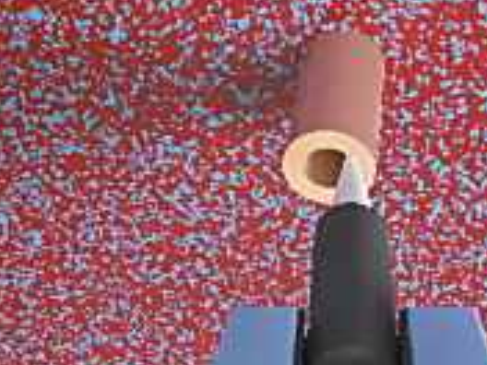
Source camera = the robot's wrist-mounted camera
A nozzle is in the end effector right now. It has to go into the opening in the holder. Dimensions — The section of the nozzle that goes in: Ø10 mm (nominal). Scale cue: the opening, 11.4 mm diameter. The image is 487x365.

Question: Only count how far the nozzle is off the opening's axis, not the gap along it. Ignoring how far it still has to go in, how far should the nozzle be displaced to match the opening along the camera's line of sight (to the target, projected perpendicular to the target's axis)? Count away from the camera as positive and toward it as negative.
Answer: +5.0 mm
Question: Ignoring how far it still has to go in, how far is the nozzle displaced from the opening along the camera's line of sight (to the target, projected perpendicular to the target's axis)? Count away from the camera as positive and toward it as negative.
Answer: -5.0 mm
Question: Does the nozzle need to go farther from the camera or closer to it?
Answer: Farther from the camera, by 5.0 mm.
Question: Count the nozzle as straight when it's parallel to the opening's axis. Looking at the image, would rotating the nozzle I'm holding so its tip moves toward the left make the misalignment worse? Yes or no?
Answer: Yes
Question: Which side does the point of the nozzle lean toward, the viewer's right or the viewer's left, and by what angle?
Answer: The viewer's left, 3°
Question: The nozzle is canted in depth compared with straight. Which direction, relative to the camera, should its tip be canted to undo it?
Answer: Toward the camera
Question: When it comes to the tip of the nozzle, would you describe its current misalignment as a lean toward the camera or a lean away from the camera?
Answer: Away
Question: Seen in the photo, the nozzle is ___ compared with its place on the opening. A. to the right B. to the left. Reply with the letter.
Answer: A
